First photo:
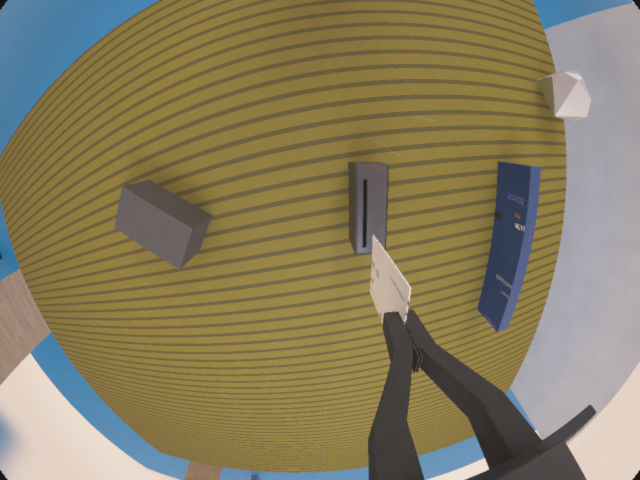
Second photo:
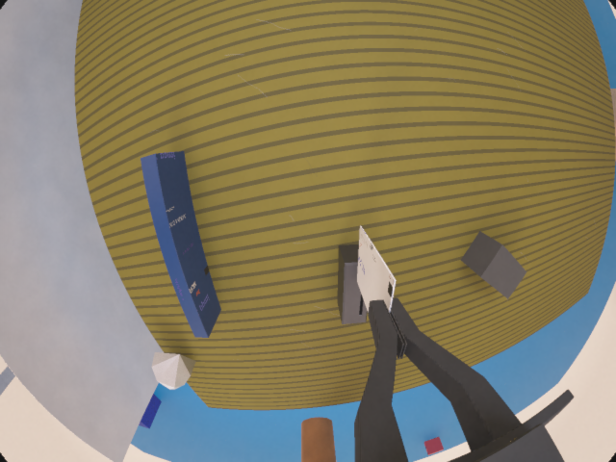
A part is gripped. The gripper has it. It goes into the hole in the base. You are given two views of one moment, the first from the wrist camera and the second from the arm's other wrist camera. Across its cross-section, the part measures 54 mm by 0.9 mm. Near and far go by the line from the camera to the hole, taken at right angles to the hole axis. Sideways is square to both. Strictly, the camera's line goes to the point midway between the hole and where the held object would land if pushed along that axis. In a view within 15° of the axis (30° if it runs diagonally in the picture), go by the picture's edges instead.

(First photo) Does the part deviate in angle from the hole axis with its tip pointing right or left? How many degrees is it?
Left, 1°

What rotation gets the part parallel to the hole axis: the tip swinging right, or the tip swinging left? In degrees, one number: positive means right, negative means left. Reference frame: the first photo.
1

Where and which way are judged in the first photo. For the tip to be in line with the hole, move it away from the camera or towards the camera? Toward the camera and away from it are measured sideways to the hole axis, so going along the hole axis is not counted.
Towards

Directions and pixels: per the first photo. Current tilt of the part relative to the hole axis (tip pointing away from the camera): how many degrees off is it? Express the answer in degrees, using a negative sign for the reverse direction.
0
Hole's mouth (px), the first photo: (365, 214)
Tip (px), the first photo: (372, 264)
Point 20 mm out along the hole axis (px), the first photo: (370, 221)
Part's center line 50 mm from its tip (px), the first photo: (387, 296)
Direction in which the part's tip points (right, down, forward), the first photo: [-0.02, -0.33, 0.94]
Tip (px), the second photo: (358, 254)
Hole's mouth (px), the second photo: (362, 293)
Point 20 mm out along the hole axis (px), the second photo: (367, 305)
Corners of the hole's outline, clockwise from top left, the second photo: (363, 268), (366, 268), (361, 315), (359, 315)
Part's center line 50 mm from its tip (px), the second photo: (373, 285)
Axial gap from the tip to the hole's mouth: 2 mm
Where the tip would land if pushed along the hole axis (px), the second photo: (358, 253)
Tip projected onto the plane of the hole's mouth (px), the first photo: (371, 264)

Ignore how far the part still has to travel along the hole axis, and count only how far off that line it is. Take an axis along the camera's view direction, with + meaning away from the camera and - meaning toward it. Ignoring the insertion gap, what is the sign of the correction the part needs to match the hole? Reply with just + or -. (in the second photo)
+
